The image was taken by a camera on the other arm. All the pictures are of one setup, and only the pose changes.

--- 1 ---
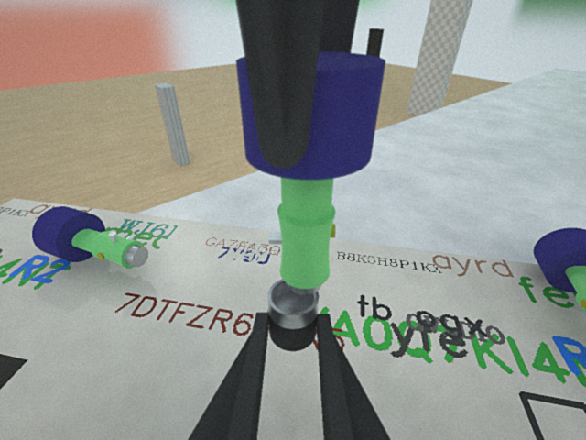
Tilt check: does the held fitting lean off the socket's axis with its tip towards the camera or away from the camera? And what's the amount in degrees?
away, 3°
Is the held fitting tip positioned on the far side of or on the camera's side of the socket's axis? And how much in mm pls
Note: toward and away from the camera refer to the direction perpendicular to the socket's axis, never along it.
far side, 4.9 mm
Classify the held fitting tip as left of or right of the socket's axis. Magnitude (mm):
right, 4.6 mm

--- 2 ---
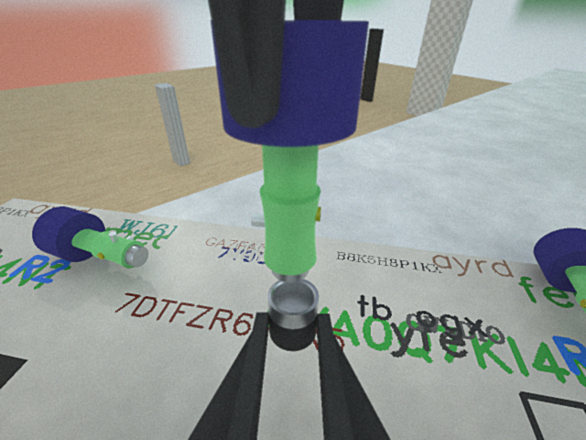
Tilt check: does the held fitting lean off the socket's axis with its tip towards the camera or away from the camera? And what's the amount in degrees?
away, 1°
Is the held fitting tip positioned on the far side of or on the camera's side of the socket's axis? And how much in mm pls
far side, 2.6 mm
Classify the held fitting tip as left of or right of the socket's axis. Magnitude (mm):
left, 1.3 mm

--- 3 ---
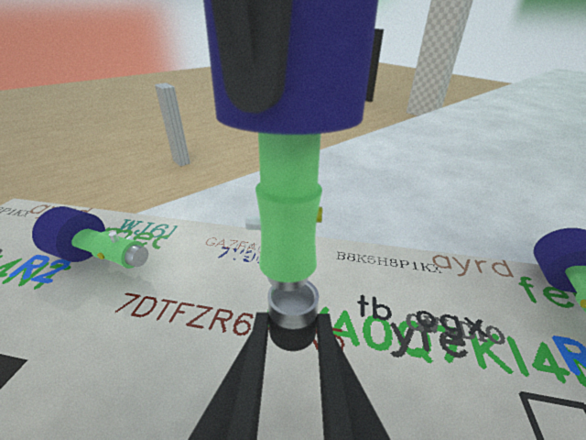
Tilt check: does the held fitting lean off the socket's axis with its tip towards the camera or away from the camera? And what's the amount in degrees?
towards, 1°
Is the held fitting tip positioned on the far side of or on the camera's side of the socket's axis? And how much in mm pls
camera's side, 6.0 mm
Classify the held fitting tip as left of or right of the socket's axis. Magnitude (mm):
left, 2.2 mm
